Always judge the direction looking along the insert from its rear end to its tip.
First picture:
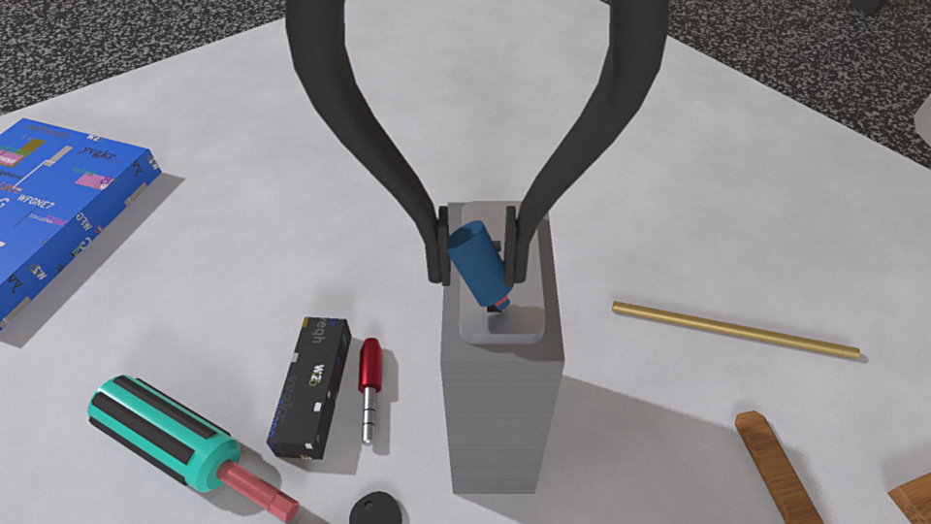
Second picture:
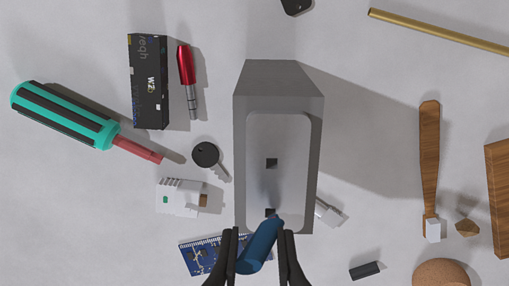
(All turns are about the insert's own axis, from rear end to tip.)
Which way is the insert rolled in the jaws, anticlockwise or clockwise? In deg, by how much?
30° anticlockwise

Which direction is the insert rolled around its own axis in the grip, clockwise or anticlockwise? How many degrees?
30° anticlockwise
